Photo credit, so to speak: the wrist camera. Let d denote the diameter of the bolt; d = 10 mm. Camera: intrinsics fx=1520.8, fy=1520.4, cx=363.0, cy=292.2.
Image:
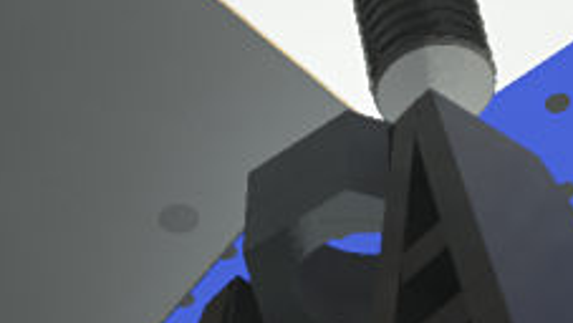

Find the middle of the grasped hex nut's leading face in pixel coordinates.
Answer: [368, 203]
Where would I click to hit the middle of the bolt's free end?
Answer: [435, 90]
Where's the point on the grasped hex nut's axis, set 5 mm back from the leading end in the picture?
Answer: [369, 251]
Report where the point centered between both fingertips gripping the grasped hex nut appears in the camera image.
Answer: [363, 234]
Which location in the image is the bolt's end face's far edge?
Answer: [443, 134]
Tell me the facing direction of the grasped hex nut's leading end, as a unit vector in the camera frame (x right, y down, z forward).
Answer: [0.00, -0.72, 0.69]
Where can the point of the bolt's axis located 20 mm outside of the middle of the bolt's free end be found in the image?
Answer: [482, 288]
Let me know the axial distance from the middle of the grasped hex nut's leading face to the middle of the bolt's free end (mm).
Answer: 8.9 mm
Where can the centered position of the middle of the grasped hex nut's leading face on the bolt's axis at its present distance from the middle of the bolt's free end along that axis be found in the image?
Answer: [454, 172]
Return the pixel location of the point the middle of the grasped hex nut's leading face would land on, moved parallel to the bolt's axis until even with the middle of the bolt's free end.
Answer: [353, 120]
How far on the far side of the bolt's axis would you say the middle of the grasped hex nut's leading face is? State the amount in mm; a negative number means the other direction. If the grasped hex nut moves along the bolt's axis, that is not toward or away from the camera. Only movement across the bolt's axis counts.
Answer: +1.3
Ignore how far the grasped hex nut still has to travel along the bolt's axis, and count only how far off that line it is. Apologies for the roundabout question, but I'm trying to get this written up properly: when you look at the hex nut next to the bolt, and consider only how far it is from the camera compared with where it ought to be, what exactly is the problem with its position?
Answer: It's too far from the camera
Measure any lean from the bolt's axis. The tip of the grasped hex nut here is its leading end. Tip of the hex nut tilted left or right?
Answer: Right
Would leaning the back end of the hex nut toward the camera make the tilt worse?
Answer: Yes
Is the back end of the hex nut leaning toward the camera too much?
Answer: Yes
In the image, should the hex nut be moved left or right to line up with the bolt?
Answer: Right
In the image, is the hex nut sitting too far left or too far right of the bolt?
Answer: Left
